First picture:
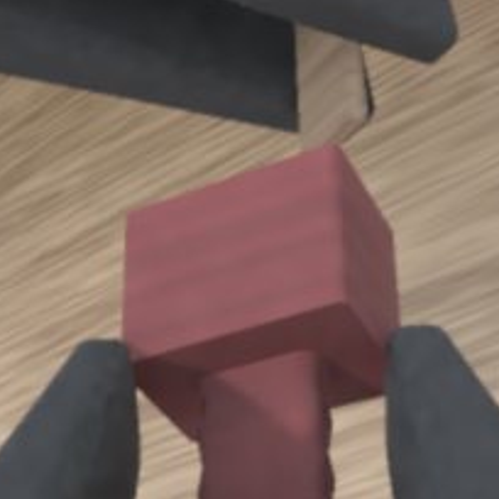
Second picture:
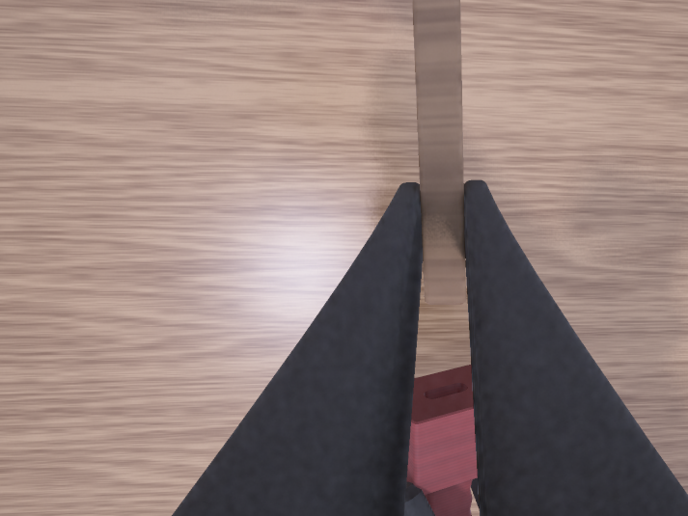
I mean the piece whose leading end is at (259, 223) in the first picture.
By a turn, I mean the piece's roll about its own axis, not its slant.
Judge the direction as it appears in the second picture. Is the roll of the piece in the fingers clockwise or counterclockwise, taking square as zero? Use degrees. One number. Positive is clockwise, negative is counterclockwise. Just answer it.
23

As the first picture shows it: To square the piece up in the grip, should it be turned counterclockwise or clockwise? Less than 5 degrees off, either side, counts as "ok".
Clockwise

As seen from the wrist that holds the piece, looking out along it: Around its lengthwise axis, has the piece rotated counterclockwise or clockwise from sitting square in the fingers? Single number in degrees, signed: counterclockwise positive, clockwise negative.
23

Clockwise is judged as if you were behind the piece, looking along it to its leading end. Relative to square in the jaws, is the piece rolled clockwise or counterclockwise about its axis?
Counterclockwise
